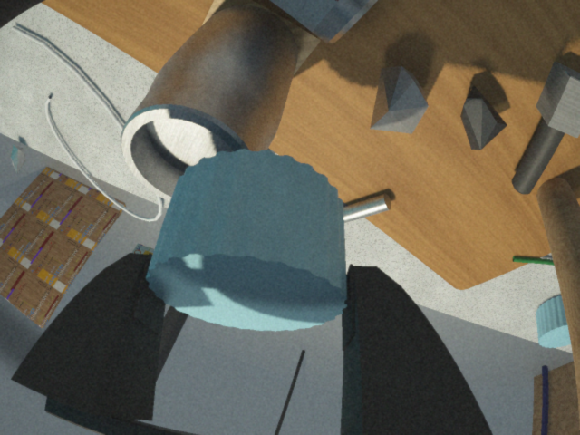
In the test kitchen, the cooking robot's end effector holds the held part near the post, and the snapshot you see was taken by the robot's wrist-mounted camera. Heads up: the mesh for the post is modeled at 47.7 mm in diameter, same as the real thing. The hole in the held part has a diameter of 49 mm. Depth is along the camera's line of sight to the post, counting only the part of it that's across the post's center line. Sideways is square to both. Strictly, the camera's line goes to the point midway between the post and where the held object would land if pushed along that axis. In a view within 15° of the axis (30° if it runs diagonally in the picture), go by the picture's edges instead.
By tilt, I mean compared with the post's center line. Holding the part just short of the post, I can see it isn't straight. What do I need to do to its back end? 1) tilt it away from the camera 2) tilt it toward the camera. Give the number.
1
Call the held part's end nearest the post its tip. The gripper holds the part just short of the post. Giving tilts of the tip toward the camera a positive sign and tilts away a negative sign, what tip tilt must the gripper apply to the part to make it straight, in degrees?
+2.2°
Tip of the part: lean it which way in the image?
Right
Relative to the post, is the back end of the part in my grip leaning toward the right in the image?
Yes
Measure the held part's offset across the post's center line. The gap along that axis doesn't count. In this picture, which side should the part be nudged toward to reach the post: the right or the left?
It should be nudged toward the left.
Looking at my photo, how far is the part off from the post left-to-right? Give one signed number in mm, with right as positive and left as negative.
+26.9 mm
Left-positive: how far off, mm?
-26.9 mm
